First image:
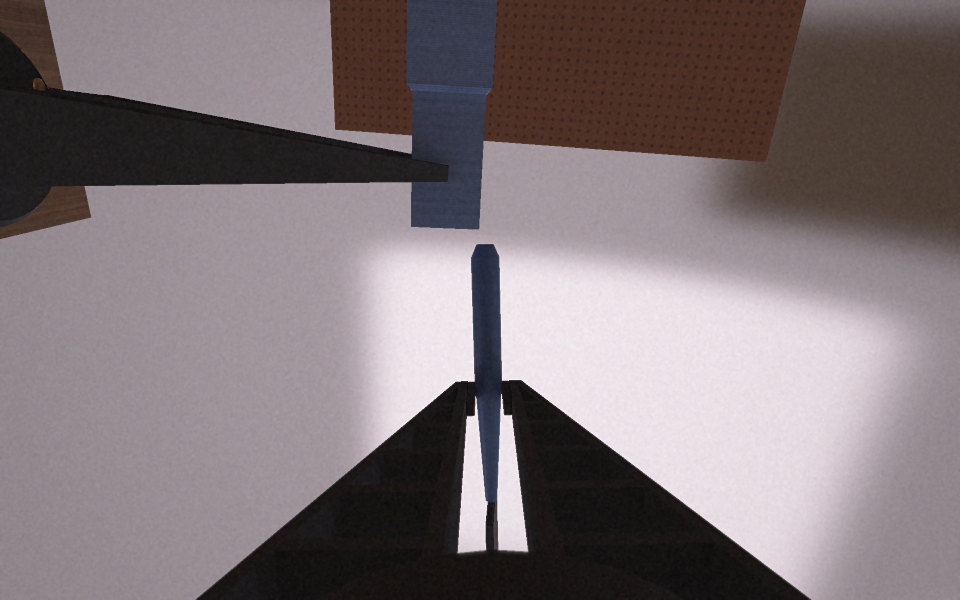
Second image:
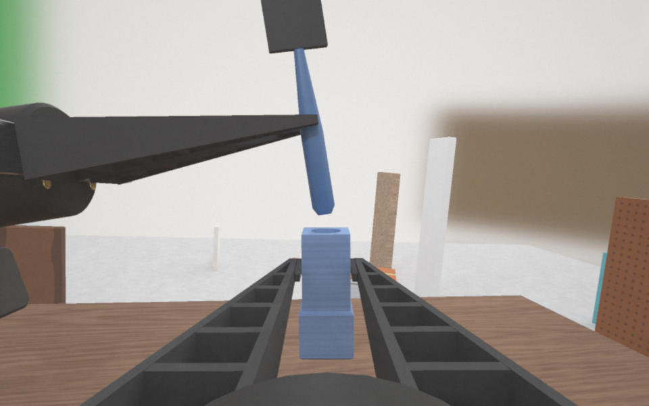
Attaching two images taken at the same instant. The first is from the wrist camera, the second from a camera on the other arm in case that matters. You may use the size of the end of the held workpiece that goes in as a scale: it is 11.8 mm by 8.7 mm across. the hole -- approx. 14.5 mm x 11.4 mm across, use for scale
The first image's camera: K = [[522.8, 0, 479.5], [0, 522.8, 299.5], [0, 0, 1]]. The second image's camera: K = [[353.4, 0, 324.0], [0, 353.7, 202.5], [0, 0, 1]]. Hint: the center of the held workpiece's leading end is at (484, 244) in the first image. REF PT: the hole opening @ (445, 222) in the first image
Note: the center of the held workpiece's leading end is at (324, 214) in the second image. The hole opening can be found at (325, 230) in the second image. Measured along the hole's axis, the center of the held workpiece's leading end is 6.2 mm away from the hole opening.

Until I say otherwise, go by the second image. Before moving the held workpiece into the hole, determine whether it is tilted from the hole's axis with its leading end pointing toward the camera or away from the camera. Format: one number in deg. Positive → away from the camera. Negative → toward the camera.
-4

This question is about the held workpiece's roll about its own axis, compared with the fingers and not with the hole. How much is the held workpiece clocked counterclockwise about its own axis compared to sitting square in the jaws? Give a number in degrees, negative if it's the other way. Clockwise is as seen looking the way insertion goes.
+3

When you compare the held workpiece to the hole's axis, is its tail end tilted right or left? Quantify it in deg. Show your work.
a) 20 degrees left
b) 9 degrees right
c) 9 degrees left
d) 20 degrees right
Leading end at (324, 214)
50 mm back along its center line: (309, 117)
If it were straight, that would be at (324, 114)
The difference has a component of 15.0 px left
At about 1.98 px/mm, that's 15.0 / 1.98 = 7.6 mm
Its tail end leans asin(7.6 / 50) = 9° that way, so its leading end points right
Final answer: c

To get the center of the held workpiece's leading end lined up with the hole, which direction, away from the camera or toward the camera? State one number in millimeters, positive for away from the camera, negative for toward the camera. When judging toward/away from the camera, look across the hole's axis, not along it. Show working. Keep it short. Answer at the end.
The second image: leading end at (324, 214), hole at (325, 230)
The first image: leading end at (484, 244), hole at (445, 222)
Let g be the gap along the axis, d the offset away from the second image's camera, and s the offset to the right in the second image
s ≈ -0.5 mm
In the second image it looks 8.4 mm out along the axis: 0.98 g + 0.18 d = 8.4
In the first image it looks 12.4 mm across the axis (right is positive): 1.0 d = 12.4
Solving: g = 6.3 mm, d = 12.4 mm
Final answer: -12.4

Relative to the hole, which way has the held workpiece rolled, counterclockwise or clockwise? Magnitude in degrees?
7 degrees counterclockwise
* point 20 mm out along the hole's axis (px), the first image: (443, 285)
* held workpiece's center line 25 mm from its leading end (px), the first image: (486, 323)
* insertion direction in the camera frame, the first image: [0.05, -0.96, -0.29]
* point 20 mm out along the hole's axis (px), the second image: (325, 189)
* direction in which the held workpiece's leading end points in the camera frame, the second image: [0.16, 0.99, 0.03]
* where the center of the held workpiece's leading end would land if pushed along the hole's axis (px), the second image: (324, 226)
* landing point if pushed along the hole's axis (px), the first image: (486, 224)
